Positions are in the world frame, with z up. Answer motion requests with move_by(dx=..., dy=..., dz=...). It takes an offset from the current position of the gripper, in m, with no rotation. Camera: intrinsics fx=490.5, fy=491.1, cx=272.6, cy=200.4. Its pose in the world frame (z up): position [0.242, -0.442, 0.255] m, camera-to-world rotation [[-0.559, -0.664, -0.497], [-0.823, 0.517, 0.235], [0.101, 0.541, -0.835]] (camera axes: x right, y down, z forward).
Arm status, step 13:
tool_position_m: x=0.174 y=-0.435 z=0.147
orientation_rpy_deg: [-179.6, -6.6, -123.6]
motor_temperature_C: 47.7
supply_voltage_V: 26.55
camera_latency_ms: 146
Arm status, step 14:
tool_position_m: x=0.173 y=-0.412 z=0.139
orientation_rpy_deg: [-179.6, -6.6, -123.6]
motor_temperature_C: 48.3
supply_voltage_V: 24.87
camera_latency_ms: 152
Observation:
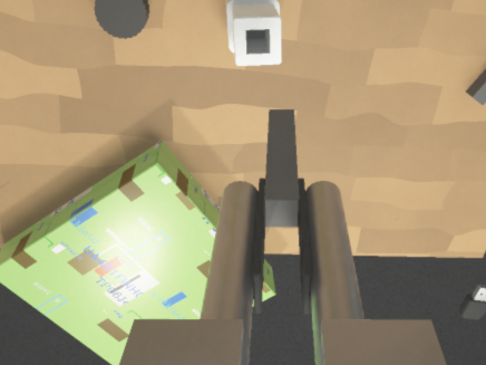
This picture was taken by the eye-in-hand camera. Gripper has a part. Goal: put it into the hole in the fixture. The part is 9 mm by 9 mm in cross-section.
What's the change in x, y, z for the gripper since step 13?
x=-0.001 y=0.023 z=-0.008
